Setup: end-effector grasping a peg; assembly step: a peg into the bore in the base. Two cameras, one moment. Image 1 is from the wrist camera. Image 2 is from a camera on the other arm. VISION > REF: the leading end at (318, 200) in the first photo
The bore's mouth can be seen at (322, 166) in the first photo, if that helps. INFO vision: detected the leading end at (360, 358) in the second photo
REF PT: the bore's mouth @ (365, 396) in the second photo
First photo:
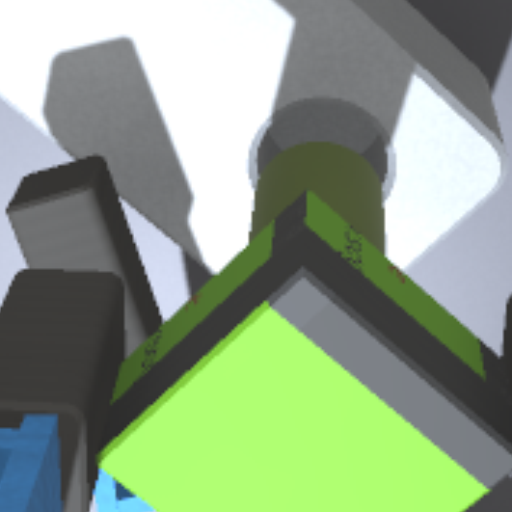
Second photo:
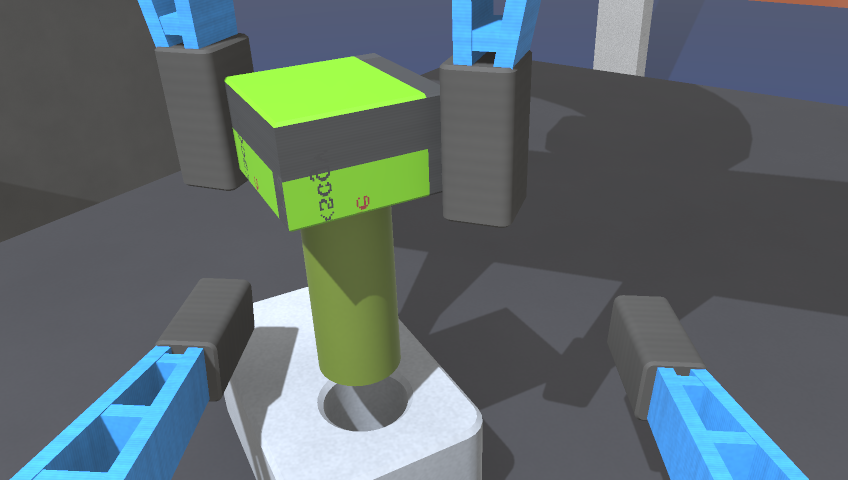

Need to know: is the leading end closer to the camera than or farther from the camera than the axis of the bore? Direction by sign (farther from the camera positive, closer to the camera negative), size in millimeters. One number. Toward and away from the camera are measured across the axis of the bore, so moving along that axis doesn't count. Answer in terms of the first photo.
0.2

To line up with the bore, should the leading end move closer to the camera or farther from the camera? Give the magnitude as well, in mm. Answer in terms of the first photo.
0.2 mm closer
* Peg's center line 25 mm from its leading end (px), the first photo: (314, 306)
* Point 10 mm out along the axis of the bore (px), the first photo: (320, 201)
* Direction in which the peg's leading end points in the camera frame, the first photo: [0.03, -0.42, 0.91]
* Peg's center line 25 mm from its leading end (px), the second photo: (348, 240)
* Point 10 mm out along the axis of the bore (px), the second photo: (361, 355)
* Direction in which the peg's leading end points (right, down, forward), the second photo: [0.03, 0.87, 0.48]
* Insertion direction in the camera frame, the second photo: [0.03, 0.87, 0.49]
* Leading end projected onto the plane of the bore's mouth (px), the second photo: (363, 397)
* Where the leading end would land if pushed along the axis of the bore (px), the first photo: (320, 168)
